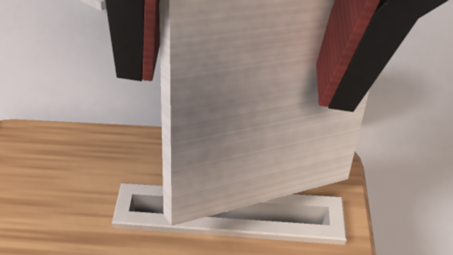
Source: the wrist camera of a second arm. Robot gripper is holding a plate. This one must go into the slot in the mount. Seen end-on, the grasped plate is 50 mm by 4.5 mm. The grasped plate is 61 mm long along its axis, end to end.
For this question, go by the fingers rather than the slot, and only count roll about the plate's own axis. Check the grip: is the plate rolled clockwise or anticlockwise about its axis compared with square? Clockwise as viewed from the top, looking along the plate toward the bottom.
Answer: anticlockwise

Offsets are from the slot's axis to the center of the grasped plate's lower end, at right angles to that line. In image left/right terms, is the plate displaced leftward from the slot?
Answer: No

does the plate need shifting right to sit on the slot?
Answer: no

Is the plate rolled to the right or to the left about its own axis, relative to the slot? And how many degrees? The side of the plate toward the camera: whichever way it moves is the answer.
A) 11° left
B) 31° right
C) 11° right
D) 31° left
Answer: B

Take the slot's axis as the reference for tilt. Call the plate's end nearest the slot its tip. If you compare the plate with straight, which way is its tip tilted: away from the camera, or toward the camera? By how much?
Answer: Toward the camera, 20 degrees

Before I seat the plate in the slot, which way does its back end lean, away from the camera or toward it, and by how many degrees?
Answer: Away from the camera, by 20 degrees.

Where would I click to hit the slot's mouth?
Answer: (227, 209)

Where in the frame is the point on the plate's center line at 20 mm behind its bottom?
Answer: (270, 120)

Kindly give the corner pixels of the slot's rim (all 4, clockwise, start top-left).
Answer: (132, 194), (328, 207), (330, 225), (128, 211)

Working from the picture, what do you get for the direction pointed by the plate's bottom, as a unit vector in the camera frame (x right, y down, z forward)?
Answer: [0.00, 0.82, 0.58]

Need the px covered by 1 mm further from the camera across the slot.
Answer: 3.2

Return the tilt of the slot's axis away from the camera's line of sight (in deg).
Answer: 36°

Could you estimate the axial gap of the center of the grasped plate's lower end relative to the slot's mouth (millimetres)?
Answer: 6.0 mm

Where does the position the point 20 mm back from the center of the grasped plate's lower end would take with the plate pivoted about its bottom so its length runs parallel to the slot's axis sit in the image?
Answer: (270, 139)

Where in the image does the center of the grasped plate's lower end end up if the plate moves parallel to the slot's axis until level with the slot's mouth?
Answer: (258, 211)
